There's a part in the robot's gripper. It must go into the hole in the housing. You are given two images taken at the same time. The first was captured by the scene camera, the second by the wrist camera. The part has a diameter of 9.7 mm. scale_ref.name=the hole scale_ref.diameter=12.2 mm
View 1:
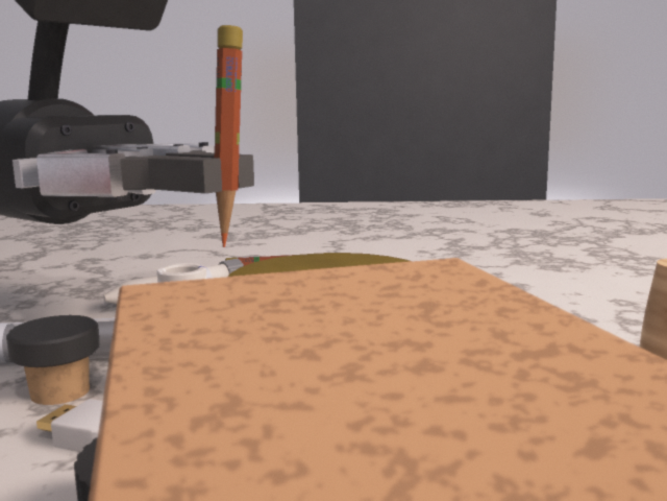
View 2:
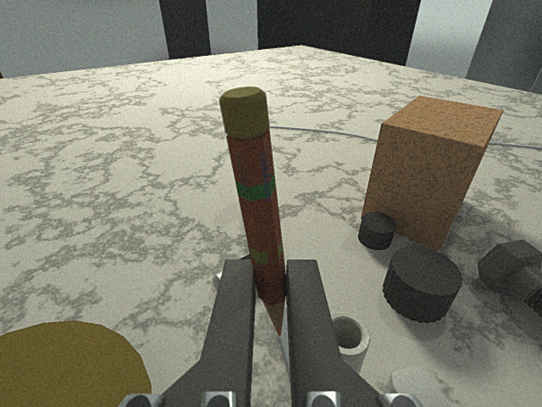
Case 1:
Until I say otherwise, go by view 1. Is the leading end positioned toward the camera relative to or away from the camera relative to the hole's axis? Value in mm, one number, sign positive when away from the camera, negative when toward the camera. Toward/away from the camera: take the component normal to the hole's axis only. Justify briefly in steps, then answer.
View 1: leading end at [223, 247], hole at [181, 268]
View 2: leading end at [279, 334], hole at [345, 332]
Let g be the gap along the axis, d the offset away from view 1's camera, and s the offset to the right in view 1
s ≈ 16.7 mm
In view 1 it looks 7.5 mm out along the axis: 0.97 g + 0.23 d - 0.01 s = 7.5
In view 2 it looks -8.7 mm out along the axis: 0.56 g - 0.79 d + 0.27 s = -8.7
Solving: g = 3.4 mm, d = 19.1 mm
Answer: 19.1

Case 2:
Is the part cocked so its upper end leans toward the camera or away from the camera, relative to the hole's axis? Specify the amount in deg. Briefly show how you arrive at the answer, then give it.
If it were straight, the part would be seen about 78° from end-on
It's seen about 82° from end-on
Its upper end leans 82 - 78 = 4° away from the camera, so its leading end points toward the camera
Answer: Away, 4°

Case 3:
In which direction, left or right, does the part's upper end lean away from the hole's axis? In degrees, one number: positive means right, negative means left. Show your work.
Leading end at [223, 247]
50 mm back along its center line: [227, 121]
If it were straight, that would be at [217, 121]
The difference has a component of 10.7 px right
At about 2.58 px/mm, that's 10.7 / 2.58 = 4.1 mm
Its upper end leans asin(4.1 / 50) = 5° that way, so its leading end points left
Answer: 5
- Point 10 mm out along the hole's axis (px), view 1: [179, 242]
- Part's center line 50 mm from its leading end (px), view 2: [263, 228]
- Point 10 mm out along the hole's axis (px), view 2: [349, 316]
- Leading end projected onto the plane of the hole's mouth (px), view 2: [279, 339]
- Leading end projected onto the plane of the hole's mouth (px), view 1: [224, 254]
